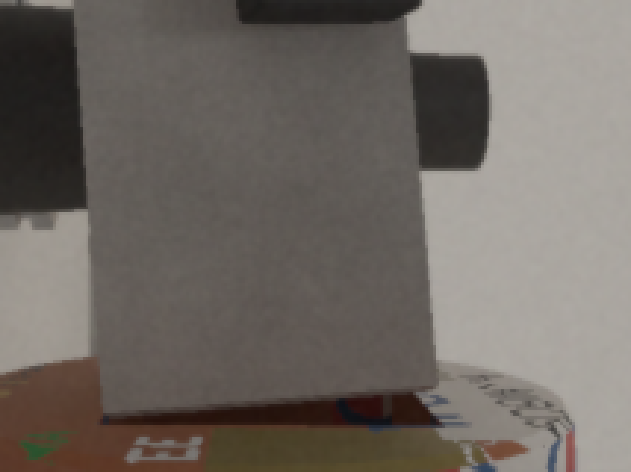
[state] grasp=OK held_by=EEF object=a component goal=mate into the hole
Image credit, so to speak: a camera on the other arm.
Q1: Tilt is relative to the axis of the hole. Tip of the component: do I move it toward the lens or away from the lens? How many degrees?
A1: Toward the lens, 2°
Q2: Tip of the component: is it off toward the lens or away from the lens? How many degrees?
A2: Away from the lens, 2°
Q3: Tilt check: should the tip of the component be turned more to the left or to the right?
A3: left
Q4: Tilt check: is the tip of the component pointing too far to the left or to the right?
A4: right
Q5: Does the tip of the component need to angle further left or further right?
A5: Further left
